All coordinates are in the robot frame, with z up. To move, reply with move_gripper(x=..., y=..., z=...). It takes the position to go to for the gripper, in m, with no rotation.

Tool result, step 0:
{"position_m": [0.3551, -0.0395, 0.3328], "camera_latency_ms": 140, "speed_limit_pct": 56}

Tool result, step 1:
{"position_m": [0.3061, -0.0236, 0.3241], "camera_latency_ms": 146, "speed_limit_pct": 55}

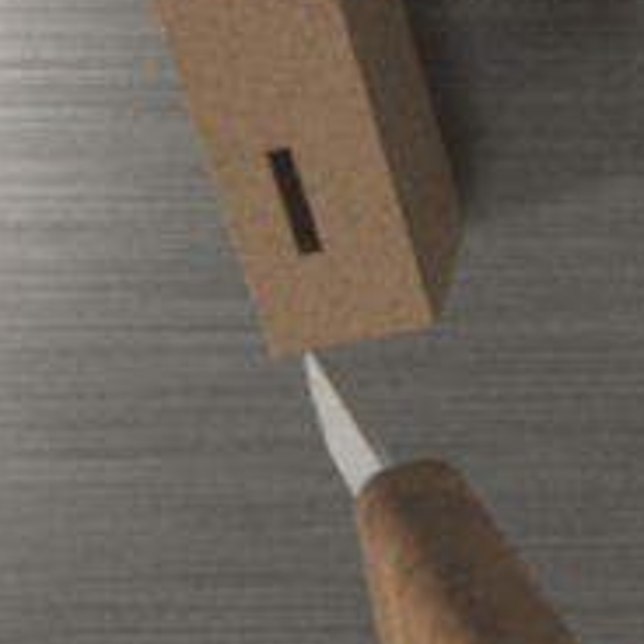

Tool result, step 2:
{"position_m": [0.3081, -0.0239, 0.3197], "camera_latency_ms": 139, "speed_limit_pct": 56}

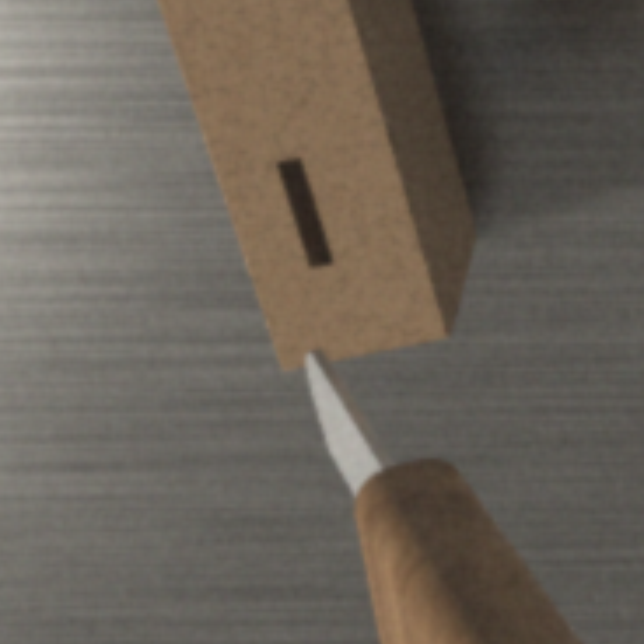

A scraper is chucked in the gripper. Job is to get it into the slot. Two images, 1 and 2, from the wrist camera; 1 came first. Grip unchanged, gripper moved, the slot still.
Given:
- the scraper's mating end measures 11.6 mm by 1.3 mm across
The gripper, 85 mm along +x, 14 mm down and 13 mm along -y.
move_gripper(x=0.3931, y=-0.0369, z=0.3057)
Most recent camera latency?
139 ms
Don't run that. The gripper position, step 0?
[0.3551, -0.0395, 0.3328]
